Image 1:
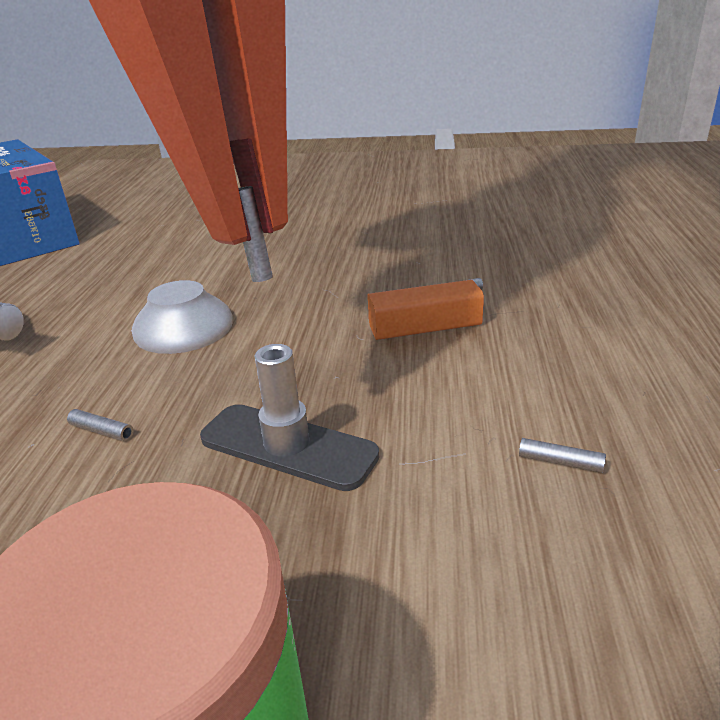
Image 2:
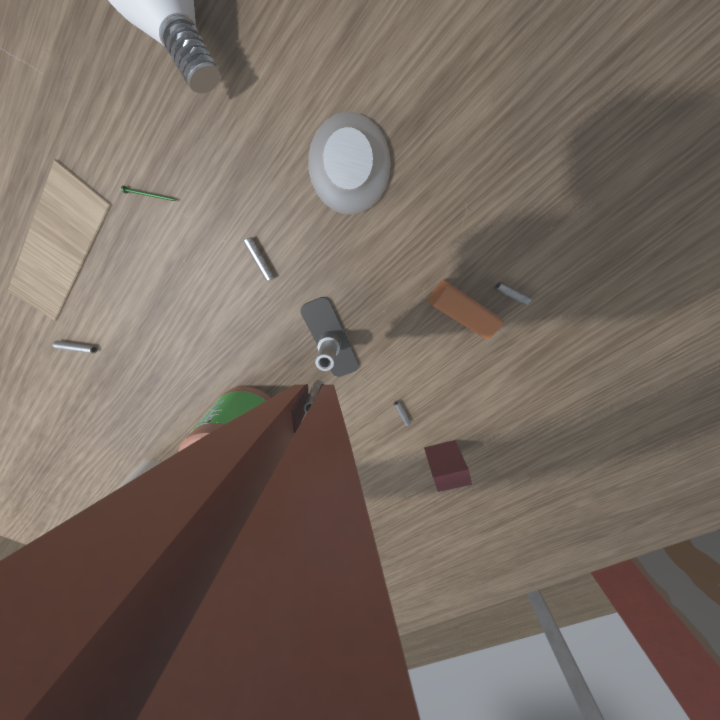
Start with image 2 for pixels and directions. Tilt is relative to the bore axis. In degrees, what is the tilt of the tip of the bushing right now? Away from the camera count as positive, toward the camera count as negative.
+11.0°

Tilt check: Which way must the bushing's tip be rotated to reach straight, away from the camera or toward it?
The tip must be rotated 11.0° toward the camera.
